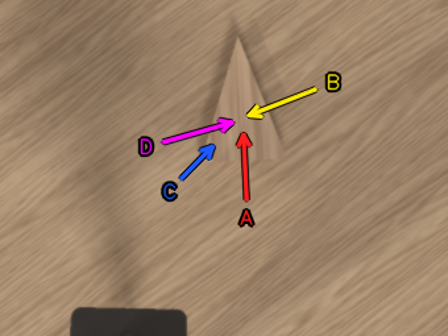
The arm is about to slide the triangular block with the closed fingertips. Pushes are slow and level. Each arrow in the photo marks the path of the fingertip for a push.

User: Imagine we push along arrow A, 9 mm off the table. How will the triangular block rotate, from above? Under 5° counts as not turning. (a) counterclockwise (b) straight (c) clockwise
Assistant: b
